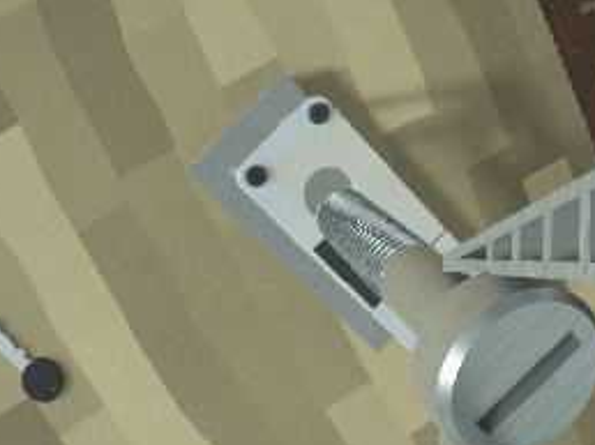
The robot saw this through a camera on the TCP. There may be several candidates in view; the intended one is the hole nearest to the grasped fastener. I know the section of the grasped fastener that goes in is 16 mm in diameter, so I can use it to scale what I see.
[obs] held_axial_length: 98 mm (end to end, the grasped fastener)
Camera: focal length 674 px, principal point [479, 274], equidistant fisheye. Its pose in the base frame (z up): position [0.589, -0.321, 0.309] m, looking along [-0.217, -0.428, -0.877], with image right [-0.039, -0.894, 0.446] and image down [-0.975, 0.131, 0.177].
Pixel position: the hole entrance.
[330, 194]
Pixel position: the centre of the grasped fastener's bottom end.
[343, 215]
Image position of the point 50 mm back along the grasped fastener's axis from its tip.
[411, 277]
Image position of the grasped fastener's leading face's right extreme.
[367, 214]
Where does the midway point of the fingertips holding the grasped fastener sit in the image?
[454, 351]
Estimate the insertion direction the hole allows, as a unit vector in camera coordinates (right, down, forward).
[-0.45, -0.18, 0.88]
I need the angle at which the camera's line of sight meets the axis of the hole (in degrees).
14 deg
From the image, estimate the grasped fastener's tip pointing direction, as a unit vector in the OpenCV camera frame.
[-0.46, -0.34, 0.82]
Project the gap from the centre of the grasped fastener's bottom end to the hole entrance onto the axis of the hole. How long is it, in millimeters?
Hard to tell when looking along the axis: probably 19 to 41 mm. A side view would settle it.
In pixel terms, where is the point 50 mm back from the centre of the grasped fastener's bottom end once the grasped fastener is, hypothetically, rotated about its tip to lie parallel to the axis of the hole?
[405, 239]
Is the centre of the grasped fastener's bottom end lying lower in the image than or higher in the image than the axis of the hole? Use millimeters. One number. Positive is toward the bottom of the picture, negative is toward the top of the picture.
3.9
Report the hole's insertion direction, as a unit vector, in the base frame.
[0.00, 0.00, -1.00]
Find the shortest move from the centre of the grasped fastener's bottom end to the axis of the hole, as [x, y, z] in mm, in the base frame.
[3.7, -3.9, 0.0]
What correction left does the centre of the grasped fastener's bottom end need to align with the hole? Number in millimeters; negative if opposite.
-3.8
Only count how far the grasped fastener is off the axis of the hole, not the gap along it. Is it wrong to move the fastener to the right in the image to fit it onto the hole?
No
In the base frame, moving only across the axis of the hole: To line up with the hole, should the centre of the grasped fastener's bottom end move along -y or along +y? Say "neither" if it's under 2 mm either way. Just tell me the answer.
-y
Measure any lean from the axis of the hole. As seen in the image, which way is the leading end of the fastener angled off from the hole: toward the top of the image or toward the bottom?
top
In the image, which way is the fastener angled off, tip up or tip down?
Tip up
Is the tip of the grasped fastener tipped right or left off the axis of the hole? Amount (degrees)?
left, 2 deg
